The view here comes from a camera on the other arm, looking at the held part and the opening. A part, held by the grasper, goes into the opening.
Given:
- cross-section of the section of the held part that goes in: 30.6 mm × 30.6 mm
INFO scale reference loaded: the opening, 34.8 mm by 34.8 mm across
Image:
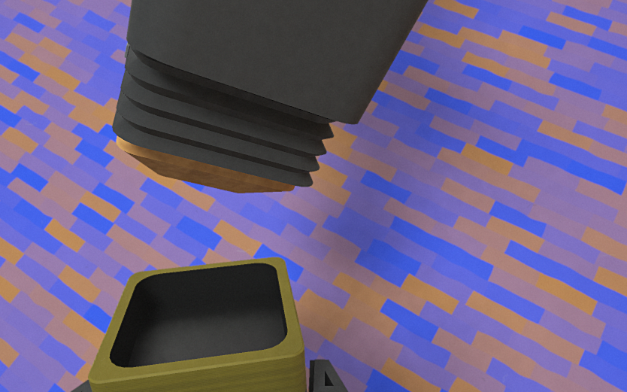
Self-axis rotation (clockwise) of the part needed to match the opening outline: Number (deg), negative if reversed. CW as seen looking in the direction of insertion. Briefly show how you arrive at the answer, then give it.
Across its leading end, its midline runs from (154, 154) to (238, 175)
Matched to the opening, that would run from (154, 151) to (239, 177)
So it's rolled about 8° anticlockwise
Final answer: 8
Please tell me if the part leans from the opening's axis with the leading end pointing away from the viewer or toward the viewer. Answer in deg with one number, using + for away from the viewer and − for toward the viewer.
10
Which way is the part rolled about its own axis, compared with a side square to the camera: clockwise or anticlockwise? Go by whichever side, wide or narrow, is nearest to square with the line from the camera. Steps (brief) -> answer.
Across its leading end, its midline runs from (154, 154) to (238, 175)
Square to the camera, that would run from (155, 151) to (239, 178)
So it's rolled about 11° anticlockwise
Final answer: Anticlockwise
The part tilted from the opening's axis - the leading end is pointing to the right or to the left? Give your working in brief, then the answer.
Leading end at (198, 165)
20 mm back along its center line: (229, 66)
If it were straight, that would be at (182, 57)
The difference has a component of 44.0 px to the right
At about 5.71 px/mm, that's 44.0 / 5.71 = 7.7 mm
Its rear end leans asin(7.7 / 20) = 23° that way, so its leading end points to the left
Final answer: Left
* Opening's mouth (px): (204, 306)
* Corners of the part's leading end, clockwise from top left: (154, 137), (233, 158), (244, 195), (153, 174)
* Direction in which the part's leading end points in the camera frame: [-0.38, 0.83, 0.41]
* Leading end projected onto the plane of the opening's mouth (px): (218, 304)
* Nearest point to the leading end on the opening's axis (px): (182, 166)
